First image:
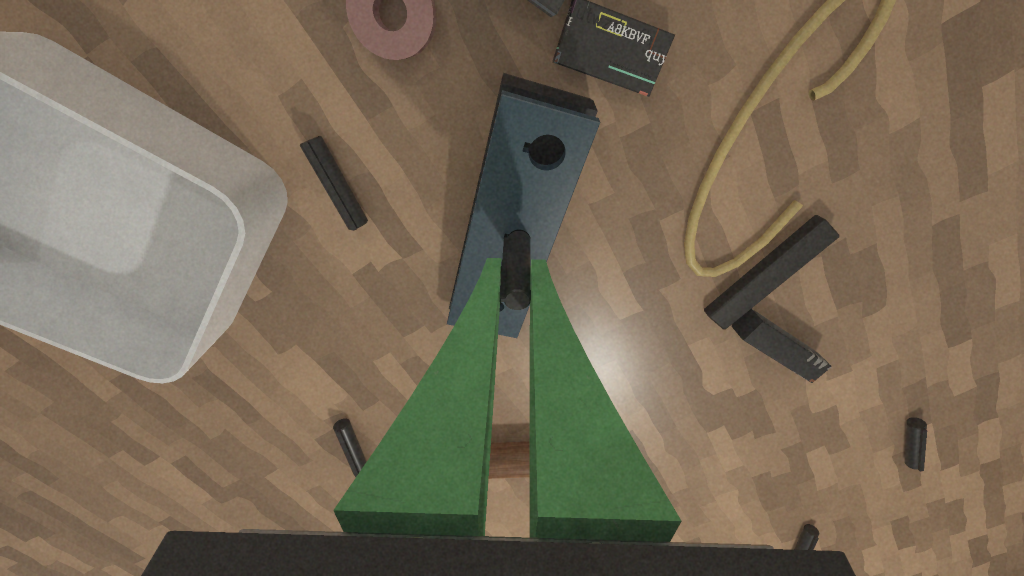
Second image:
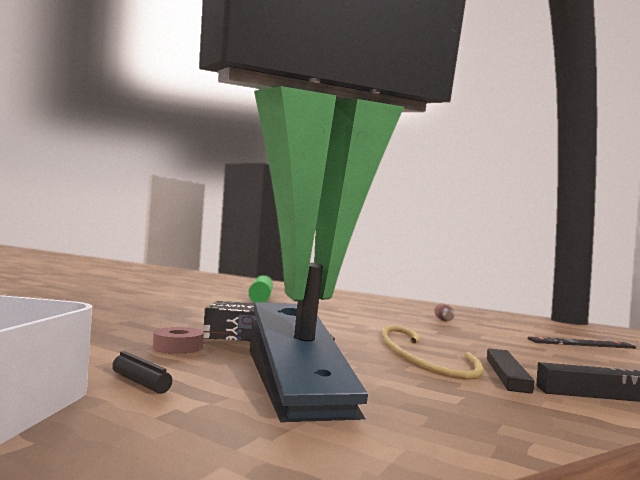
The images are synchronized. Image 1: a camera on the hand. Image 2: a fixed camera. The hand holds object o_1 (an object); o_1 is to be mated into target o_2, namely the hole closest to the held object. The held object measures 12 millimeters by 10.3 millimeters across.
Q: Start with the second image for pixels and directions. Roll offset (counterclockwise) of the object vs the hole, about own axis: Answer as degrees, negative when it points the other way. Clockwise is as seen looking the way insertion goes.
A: 13.6

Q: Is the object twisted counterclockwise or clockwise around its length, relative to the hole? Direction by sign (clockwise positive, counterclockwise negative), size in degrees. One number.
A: -13.6
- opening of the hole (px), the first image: (518, 239)
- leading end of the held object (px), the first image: (518, 239)
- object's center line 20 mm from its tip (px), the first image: (518, 265)
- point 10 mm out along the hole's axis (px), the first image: (518, 251)
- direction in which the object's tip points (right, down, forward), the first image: [0.02, -0.62, 0.78]
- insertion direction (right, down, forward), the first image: [0.01, -0.62, 0.78]
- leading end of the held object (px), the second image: (305, 337)
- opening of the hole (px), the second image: (305, 337)
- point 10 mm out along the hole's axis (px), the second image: (307, 321)
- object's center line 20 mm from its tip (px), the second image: (309, 303)
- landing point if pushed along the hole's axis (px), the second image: (305, 337)
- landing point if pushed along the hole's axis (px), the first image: (518, 239)
